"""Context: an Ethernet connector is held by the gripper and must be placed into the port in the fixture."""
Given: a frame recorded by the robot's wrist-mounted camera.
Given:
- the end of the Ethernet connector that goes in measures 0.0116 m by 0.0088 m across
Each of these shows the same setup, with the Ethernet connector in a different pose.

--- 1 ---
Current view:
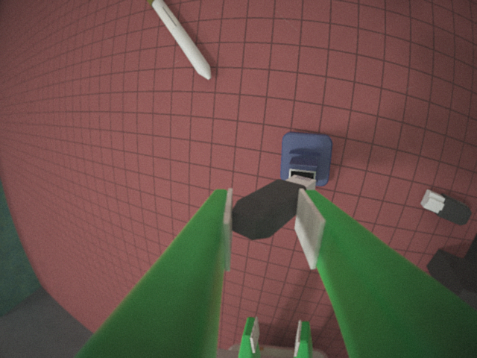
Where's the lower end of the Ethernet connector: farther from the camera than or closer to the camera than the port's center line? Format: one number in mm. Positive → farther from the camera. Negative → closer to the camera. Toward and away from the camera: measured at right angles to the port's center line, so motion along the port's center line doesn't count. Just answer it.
-0.2

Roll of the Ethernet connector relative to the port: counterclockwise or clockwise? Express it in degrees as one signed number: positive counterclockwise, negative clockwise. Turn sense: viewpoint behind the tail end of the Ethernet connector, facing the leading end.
0

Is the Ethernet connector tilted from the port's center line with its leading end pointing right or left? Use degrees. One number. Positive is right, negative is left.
21

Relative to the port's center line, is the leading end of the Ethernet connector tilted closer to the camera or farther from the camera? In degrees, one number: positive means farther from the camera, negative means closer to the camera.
-3
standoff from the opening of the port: 7.9 mm

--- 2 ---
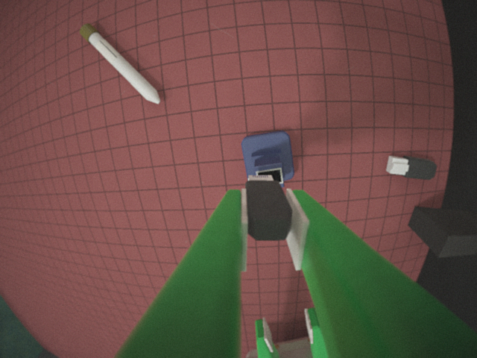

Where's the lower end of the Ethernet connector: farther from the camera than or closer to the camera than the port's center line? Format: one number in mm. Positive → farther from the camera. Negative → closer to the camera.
-1.2

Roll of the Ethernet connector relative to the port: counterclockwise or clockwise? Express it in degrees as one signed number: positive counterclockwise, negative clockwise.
-11

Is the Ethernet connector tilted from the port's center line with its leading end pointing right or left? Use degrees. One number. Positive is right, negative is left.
-5

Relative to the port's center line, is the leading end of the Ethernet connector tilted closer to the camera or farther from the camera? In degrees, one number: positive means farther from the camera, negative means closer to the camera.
1
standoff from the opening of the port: 8.9 mm

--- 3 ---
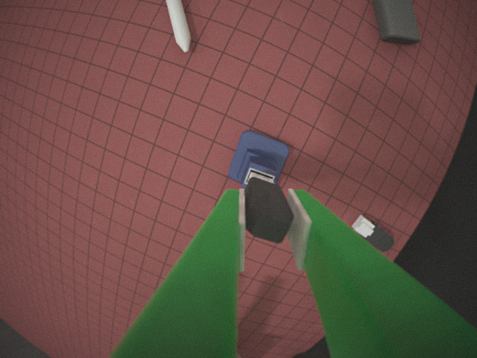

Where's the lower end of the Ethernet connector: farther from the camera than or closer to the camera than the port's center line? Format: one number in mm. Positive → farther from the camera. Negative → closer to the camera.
0.2

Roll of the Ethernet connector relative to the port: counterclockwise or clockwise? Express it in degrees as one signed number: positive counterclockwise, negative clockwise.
0

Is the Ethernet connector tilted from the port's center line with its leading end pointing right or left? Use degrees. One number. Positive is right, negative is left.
0

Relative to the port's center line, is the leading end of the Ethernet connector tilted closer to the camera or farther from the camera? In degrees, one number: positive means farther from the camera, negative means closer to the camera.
0
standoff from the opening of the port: 1.8 mm

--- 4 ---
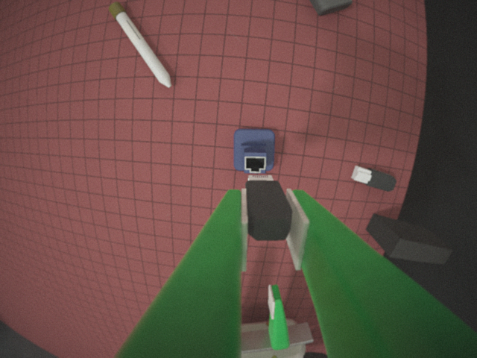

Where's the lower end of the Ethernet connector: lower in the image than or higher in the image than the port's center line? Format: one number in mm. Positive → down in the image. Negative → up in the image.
0.0

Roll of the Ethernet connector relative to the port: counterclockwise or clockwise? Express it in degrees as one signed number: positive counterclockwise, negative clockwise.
0

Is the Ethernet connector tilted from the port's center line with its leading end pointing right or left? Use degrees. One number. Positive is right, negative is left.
0

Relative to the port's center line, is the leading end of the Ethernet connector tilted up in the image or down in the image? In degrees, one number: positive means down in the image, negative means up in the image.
0

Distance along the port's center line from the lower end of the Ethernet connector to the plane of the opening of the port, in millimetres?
Unclear when looking along the axis: roughly 30 to 47 mm. A look from the side would help.

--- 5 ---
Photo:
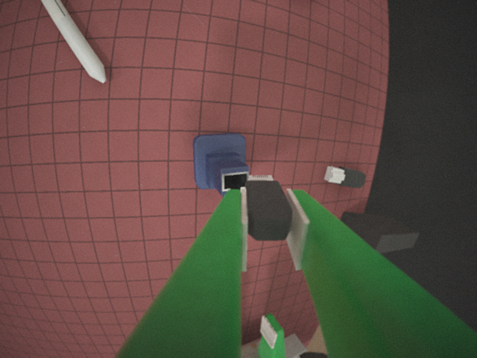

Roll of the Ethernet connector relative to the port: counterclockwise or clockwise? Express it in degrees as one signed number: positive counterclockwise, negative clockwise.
0

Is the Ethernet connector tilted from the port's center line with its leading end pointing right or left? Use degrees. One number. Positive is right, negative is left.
21
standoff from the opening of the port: 3.6 mm

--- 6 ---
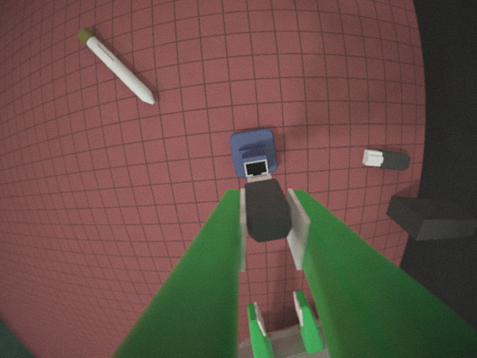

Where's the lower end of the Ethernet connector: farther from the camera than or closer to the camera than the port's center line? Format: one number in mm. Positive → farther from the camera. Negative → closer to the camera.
0.1

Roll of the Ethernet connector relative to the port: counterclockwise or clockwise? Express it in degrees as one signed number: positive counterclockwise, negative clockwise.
0

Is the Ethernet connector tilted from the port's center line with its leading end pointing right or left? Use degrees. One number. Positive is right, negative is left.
0

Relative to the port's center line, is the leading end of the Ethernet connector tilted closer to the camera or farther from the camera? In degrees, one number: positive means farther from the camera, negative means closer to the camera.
0
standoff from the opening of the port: 25.1 mm
